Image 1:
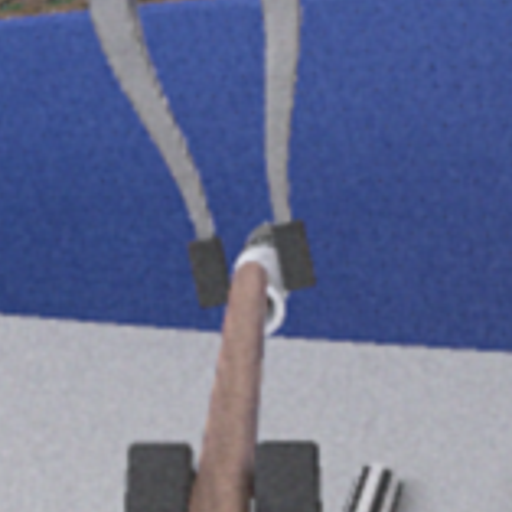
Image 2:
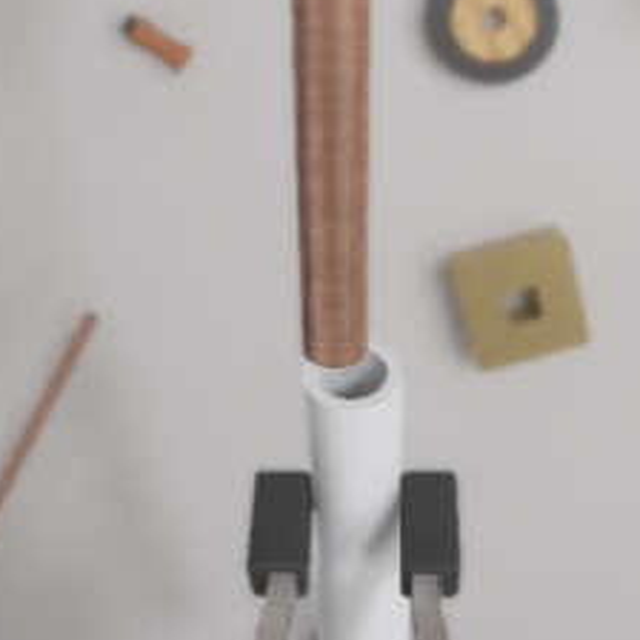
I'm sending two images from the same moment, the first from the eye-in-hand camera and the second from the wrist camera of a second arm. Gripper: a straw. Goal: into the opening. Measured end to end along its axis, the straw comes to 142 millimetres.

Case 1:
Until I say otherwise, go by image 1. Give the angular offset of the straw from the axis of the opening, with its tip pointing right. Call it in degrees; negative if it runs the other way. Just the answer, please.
0
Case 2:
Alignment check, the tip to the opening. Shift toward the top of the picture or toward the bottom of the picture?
down
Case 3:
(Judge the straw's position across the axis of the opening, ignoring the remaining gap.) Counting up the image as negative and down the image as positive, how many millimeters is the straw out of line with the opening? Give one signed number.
-8 mm
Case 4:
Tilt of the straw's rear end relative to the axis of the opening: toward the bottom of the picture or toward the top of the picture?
down
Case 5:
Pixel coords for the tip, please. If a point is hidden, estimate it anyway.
[251, 277]
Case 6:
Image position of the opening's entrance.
[255, 309]
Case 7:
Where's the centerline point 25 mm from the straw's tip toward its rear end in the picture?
[246, 313]
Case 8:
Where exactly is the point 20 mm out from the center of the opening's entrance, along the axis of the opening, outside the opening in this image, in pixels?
[251, 325]
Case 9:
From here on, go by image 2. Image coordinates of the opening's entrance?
[351, 372]
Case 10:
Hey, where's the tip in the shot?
[334, 347]
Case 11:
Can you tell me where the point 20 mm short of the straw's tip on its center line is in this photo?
[332, 168]
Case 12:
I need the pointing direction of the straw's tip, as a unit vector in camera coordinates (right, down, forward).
[-0.02, 0.82, 0.57]
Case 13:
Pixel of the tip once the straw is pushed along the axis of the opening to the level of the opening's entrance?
[339, 424]
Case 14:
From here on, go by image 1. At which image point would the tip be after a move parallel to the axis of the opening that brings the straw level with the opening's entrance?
[253, 270]
